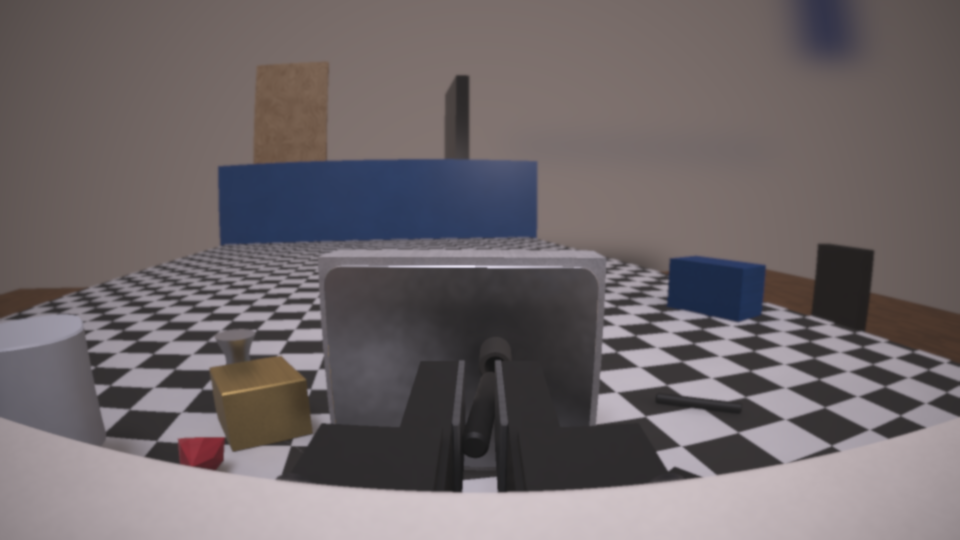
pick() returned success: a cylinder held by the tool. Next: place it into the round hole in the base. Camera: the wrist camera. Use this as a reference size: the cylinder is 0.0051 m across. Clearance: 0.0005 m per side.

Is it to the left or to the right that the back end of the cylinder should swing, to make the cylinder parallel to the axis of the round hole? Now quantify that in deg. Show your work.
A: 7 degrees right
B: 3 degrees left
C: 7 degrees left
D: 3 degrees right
Tip at (490, 380)
30 mm back along its center line: (479, 427)
If it were straight, that would be at (488, 437)
The difference has a component of 9.7 px to the left
At about 5.29 px/mm, that's 9.7 / 5.29 = 1.8 mm
Its back end leans asin(1.8 / 30) = 3° that way, so its tip points to the right
Answer: D
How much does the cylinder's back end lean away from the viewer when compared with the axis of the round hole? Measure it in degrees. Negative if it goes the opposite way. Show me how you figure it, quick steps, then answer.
Tip at (490, 380)
30 mm back along its center line: (479, 427)
If it were straight, that would be at (488, 437)
The difference has a component of 9.8 px toward the viewer
At about 4.6 px/mm, that's 9.8 / 4.6 = 2.1 mm
Its back end leans asin(2.1 / 30) = 4° that way, so its tip points away from the viewer
Answer: -4
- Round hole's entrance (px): (495, 366)
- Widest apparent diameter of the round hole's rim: 22 px
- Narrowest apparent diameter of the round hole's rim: 21 px
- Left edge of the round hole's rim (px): (484, 366)
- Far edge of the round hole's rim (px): (495, 377)
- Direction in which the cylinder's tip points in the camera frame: [0.09, -0.07, 0.99]
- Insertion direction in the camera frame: [0.03, -0.14, 0.99]
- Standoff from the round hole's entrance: 10.9 mm
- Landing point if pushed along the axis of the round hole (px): (491, 366)
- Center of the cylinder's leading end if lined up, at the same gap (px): (495, 381)
